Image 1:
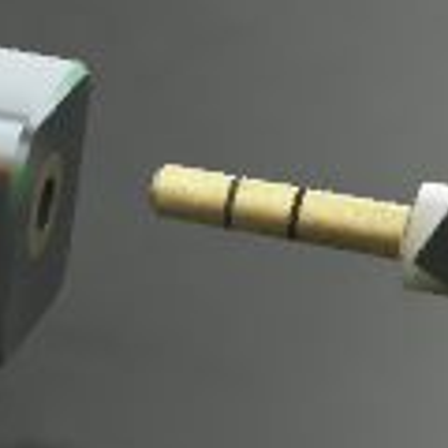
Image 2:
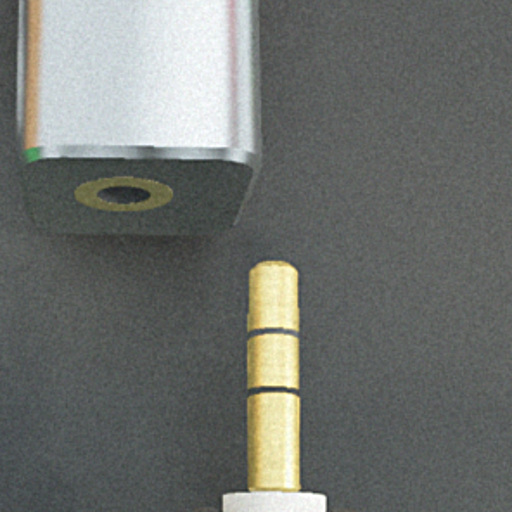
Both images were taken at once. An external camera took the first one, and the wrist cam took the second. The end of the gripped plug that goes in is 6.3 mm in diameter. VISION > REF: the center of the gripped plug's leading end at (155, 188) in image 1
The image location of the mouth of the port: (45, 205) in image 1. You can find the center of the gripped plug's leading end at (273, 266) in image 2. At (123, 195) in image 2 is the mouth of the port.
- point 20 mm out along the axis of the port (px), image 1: (219, 241)
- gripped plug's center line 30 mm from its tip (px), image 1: (414, 235)
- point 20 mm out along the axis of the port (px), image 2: (123, 347)
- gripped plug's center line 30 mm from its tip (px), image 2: (274, 496)
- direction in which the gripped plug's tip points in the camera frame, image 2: [0.02, -0.97, 0.22]
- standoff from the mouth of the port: 8.3 mm
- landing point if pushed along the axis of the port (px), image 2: (271, 205)
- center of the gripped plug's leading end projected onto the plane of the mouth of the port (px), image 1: (87, 175)

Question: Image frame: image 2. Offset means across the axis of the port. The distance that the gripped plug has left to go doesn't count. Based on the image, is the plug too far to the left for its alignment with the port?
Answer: No

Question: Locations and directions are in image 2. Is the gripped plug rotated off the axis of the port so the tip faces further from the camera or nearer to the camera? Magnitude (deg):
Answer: further, 2°

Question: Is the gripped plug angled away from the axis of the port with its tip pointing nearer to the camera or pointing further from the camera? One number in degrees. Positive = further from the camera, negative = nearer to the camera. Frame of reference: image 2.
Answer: 2

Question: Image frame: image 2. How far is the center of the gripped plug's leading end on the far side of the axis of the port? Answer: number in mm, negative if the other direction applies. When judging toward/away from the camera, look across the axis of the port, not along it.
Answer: 5.1

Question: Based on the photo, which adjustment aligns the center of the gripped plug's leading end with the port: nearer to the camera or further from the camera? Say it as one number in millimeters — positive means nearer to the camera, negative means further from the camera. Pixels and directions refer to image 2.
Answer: 5.1

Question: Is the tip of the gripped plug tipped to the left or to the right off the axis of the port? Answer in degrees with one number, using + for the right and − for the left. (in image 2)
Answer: 1
